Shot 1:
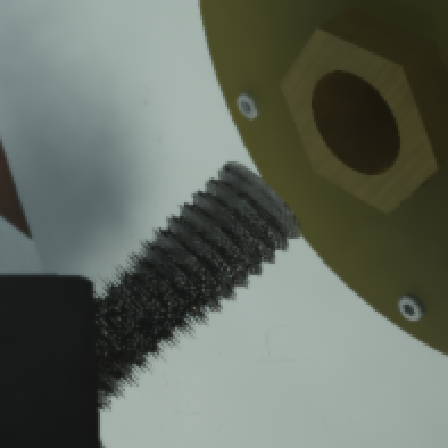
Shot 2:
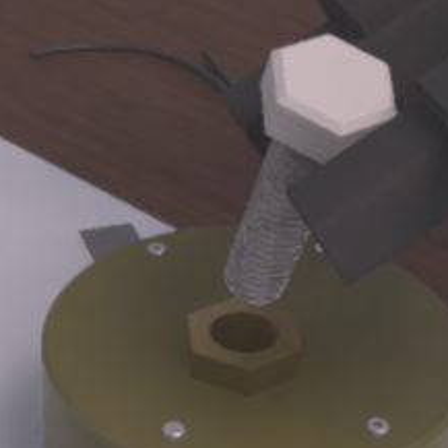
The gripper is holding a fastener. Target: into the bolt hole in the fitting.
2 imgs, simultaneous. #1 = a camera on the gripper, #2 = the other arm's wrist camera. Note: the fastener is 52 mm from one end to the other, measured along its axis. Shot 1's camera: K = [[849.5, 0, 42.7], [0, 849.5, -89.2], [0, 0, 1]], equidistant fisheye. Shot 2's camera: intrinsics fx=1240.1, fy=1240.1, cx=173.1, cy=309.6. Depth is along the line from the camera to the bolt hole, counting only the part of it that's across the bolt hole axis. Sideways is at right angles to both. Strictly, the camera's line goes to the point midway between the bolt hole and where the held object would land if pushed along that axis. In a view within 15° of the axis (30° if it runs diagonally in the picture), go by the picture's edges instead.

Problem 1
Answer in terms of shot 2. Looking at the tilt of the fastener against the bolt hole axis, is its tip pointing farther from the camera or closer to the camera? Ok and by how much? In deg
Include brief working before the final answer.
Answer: If it were straight, the fastener would be seen about 57° from end-on
It's seen about 39° from end-on
Its back end leans 57 - 39 = 18° closer to the camera, so its tip points farther from the camera
=> Farther, 18°

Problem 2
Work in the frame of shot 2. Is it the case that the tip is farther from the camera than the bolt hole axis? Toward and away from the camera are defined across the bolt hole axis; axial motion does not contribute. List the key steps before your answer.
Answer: Shot 2: tip at (254, 279), bolt hole at (244, 332)
Shot 1: tip at (265, 197), bolt hole at (354, 124)
Let g be the gap along the axis, d the offset away from shot 2's camera, and s the offset to the right in shot 2
s ≈ 1.1 mm
In shot 2 it looks 9.8 mm out along the axis: 0.81 g + 0.58 d = 9.8
In shot 1 it looks 12.3 mm out along the axis: 0.78 g - 0.63 d = 12.3
Solving: g = 13.8 mm, d = -2.4 mm
=> No

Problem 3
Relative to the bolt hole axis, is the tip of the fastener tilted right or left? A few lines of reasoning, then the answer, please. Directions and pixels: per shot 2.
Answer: Tip at (254, 279)
50 mm back along its center line: (332, 88)
If it were straight, that would be at (275, 22)
The difference has a component of 59.8 px right
At about 6.38 px/mm, that's 59.8 / 6.38 = 9.4 mm
Its back end leans asin(9.4 / 50) = 11° that way, so its tip points left
=> Left
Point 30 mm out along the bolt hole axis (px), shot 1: (149, 258)
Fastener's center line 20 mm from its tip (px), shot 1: (127, 324)
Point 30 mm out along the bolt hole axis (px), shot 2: (254, 196)
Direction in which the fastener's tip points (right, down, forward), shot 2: [-0.19, 0.57, 0.80]
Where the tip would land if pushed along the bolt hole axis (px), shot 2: (249, 339)
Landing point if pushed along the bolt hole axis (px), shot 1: (349, 139)

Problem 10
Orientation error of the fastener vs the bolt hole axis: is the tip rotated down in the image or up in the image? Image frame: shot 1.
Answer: Up

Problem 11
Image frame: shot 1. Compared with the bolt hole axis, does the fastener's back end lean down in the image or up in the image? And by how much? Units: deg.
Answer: Down, 11°
